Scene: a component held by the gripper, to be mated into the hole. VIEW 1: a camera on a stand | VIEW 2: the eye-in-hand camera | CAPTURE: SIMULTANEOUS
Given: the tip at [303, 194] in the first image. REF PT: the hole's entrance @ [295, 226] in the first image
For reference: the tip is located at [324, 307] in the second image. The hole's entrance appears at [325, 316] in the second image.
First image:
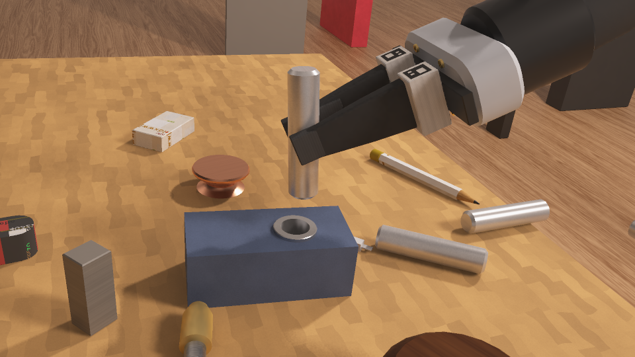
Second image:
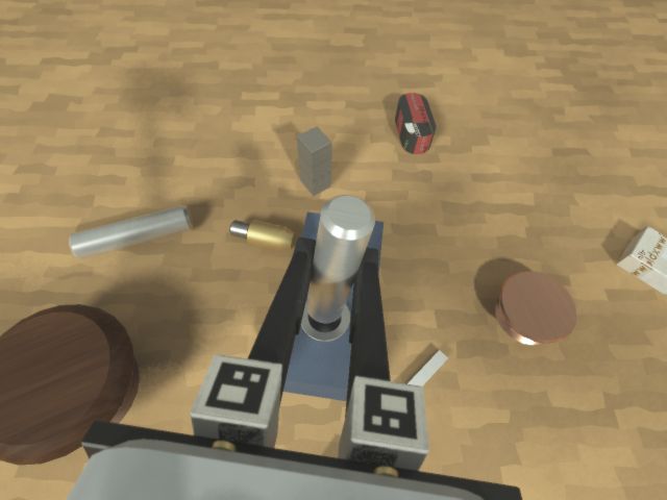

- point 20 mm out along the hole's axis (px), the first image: [297, 197]
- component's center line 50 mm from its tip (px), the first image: [303, 112]
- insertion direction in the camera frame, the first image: [-0.09, 0.88, 0.47]
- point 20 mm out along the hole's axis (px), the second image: [325, 301]
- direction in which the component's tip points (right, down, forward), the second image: [-0.12, 0.52, 0.85]
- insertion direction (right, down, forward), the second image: [-0.02, 0.48, 0.88]
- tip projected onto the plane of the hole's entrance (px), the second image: [324, 322]
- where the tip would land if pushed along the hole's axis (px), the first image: [300, 226]
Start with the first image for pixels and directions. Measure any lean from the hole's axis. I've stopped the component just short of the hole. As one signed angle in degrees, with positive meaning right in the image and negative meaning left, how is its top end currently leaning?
-5°
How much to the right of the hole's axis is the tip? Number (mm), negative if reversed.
3.1
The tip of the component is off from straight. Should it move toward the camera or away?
away
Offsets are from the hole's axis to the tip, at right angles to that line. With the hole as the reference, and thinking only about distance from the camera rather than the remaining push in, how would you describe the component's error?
Further from the camera than the target
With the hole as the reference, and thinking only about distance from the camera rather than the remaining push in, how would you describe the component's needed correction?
Closer to the camera
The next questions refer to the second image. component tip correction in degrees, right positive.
6
